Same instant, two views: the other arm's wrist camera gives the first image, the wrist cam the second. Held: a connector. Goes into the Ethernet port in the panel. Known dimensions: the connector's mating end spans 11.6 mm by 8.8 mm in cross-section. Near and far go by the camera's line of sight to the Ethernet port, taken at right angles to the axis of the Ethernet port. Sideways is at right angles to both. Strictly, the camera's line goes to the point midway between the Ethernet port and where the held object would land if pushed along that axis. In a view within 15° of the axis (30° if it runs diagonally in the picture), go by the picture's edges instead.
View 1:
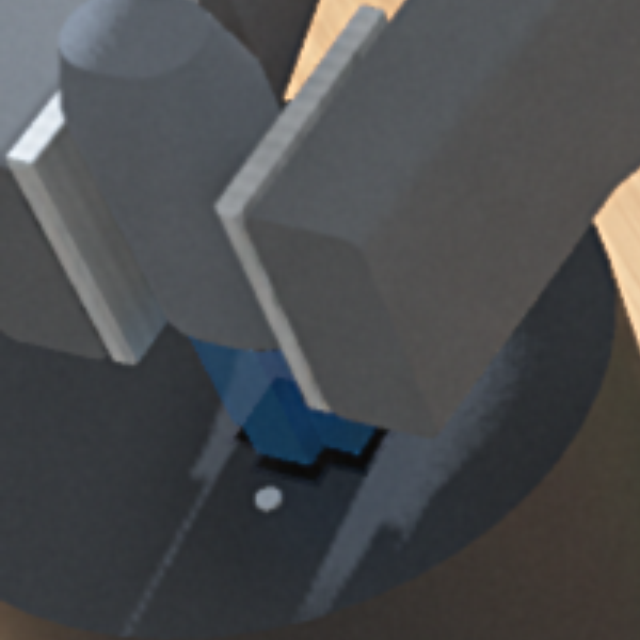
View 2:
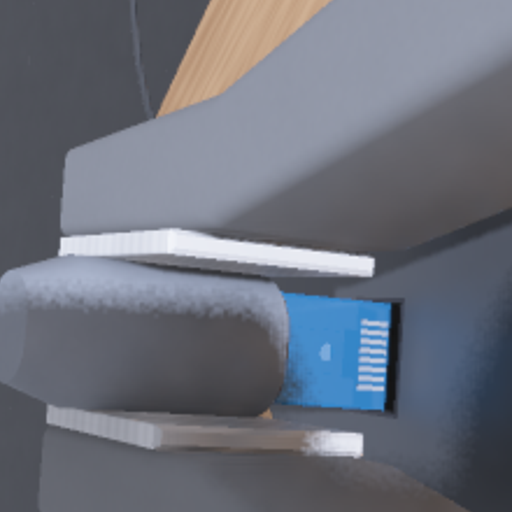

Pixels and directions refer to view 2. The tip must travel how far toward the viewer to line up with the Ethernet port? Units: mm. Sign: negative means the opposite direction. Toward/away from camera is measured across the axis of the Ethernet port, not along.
-0.3
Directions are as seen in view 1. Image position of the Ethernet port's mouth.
(319, 423)
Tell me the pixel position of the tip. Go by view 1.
(316, 411)
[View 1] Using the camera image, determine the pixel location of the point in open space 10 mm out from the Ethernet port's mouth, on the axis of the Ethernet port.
(282, 346)
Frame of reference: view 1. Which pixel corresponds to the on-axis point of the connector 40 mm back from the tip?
(152, 70)
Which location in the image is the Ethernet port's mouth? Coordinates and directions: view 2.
(376, 356)
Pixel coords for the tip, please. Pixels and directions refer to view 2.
(369, 355)
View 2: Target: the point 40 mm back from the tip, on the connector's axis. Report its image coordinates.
(43, 328)
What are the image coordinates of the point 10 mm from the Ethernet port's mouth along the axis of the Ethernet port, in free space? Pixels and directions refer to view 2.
(303, 350)
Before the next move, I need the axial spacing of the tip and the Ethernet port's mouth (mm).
1.2 mm
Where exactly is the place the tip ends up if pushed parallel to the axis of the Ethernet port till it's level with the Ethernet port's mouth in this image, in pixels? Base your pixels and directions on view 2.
(377, 356)
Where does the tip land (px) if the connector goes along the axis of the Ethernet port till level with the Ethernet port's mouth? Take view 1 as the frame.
(320, 420)
